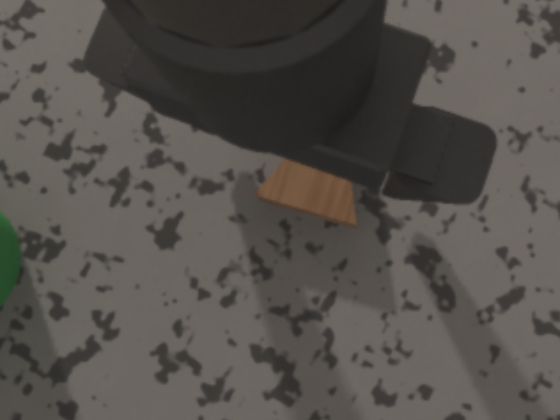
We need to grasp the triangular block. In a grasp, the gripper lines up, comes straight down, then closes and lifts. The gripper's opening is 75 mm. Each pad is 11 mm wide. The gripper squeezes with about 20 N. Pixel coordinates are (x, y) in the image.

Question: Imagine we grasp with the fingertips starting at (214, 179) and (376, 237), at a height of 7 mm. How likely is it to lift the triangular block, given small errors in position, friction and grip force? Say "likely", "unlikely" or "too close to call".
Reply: likely
